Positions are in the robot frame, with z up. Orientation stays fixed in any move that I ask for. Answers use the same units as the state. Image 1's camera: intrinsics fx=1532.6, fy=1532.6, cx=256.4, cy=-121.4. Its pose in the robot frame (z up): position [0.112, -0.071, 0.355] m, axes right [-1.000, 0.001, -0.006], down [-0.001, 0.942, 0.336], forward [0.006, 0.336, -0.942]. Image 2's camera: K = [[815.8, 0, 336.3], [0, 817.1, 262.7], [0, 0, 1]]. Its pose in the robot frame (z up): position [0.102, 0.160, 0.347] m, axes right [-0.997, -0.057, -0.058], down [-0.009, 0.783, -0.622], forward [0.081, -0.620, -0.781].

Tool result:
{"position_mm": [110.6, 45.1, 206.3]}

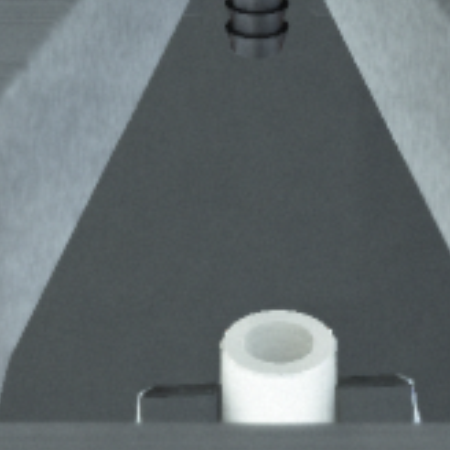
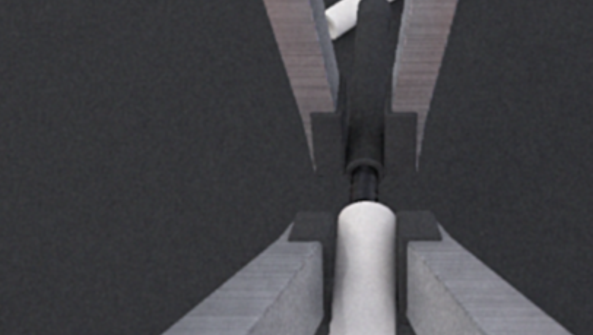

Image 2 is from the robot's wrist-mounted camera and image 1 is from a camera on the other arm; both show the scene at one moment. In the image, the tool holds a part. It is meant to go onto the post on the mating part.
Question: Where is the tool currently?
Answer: [110.6, 45.1, 206.3]
